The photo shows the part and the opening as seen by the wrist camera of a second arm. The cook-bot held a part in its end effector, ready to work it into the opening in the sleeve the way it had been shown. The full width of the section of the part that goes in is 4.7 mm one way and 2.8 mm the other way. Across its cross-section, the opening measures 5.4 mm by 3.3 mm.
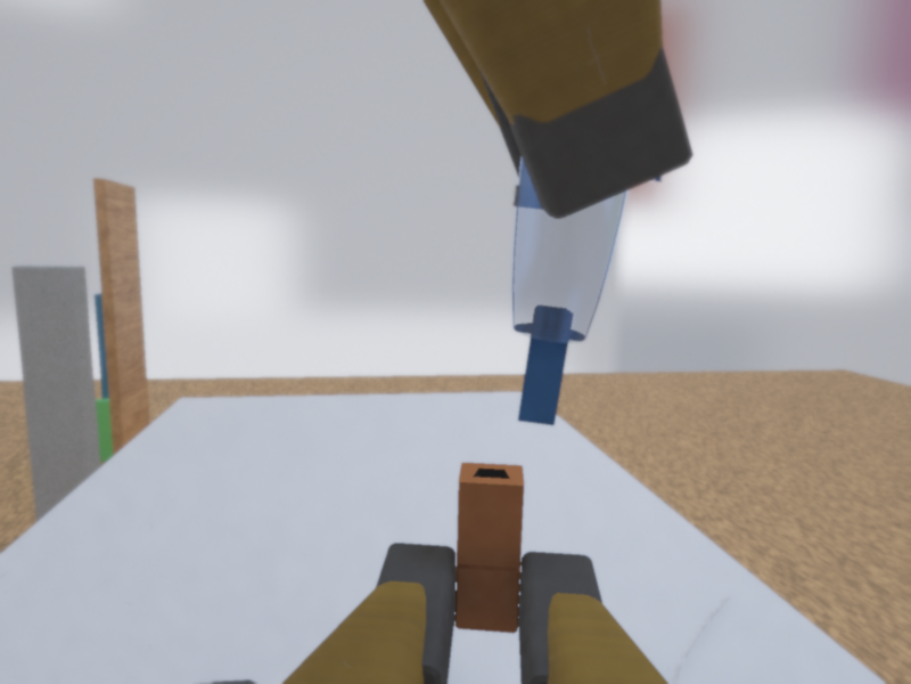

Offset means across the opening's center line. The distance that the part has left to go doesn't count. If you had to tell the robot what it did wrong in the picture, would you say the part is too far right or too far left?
I'd say it's too far right.
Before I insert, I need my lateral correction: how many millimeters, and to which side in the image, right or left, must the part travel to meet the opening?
6 mm, left
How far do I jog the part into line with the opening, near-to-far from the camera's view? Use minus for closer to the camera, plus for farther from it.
+8 mm
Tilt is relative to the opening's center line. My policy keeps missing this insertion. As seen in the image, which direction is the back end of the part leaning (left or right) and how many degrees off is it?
Right, 5.5 degrees
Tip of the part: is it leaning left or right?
Left.
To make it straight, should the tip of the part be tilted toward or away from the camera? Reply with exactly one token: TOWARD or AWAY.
TOWARD
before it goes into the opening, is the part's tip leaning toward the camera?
no
